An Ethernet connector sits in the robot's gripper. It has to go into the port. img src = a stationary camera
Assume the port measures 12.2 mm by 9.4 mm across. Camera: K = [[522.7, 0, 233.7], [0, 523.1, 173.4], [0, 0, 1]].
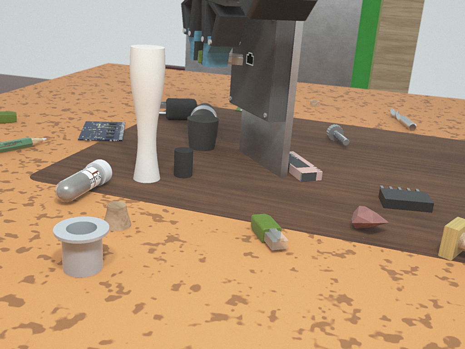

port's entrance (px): (249, 59)
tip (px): (242, 60)
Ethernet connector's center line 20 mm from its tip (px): (221, 58)
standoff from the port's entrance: 8 mm
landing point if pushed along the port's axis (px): (249, 60)
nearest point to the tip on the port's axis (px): (242, 59)
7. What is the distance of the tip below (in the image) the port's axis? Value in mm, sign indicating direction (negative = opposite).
1
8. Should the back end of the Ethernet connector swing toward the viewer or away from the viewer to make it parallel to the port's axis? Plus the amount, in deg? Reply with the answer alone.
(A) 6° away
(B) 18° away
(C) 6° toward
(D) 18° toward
D
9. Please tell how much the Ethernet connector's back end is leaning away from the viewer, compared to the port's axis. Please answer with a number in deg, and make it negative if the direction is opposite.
18
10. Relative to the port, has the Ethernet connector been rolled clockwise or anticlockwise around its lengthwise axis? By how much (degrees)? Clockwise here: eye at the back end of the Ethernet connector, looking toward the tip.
Can't tell exactly from this view: probably between 34° clockwise and 3° anticlockwise. I'd look again from closer, or from another side.
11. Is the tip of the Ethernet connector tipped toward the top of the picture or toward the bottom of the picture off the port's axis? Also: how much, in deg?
5° down
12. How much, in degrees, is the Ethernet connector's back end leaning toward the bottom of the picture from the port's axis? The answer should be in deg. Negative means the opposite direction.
-5
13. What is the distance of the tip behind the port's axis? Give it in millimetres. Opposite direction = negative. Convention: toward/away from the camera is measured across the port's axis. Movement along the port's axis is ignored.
0
